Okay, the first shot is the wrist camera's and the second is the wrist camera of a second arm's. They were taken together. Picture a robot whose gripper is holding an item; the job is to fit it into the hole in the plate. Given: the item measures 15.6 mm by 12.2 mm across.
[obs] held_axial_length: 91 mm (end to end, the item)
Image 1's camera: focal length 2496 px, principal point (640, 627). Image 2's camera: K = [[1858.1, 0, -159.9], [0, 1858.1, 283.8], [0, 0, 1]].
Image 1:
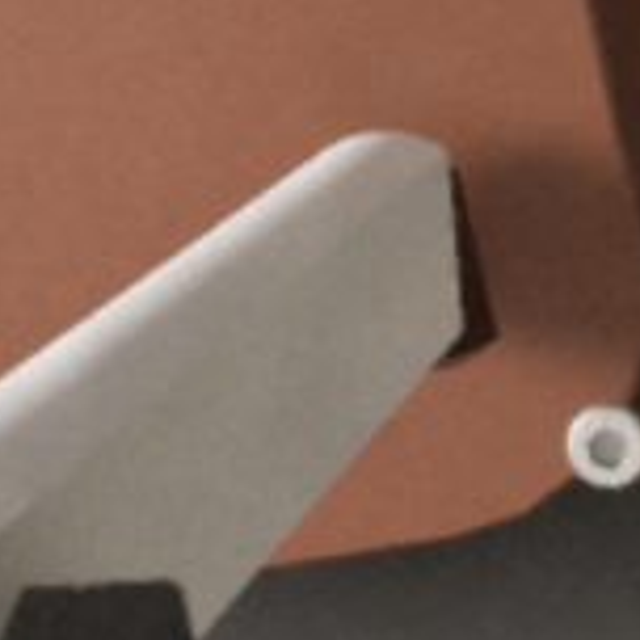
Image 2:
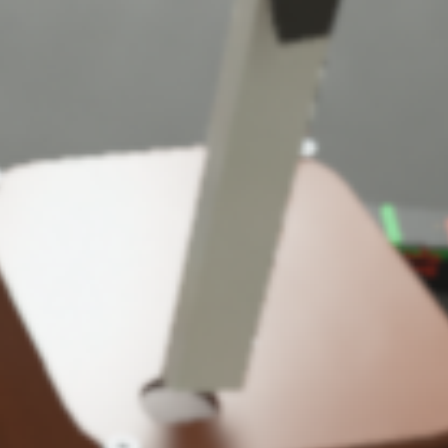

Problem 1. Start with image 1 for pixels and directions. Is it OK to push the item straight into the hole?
Not yet. Turn the item 9.4° anticlockwise, as seen from its back end. Move the item 3.2 mm toward the bottom of the picture. Then slide it straight in.
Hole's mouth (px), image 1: (419, 266)
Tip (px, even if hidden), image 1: (395, 241)
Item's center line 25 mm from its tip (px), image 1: (295, 332)
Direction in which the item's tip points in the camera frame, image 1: [0.15, -0.36, 0.92]
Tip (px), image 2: (201, 378)
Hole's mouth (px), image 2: (179, 402)
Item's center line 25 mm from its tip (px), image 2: (226, 270)
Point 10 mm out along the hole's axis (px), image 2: (188, 361)
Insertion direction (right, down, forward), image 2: [-0.05, 0.78, 0.62]
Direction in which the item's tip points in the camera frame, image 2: [-0.05, 0.78, 0.62]
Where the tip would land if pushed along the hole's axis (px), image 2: (196, 402)
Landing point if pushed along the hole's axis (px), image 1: (414, 223)

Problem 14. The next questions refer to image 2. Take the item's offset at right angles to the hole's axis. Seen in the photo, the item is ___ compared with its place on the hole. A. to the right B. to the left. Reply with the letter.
A

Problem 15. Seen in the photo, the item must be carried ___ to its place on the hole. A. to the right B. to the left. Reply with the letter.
B
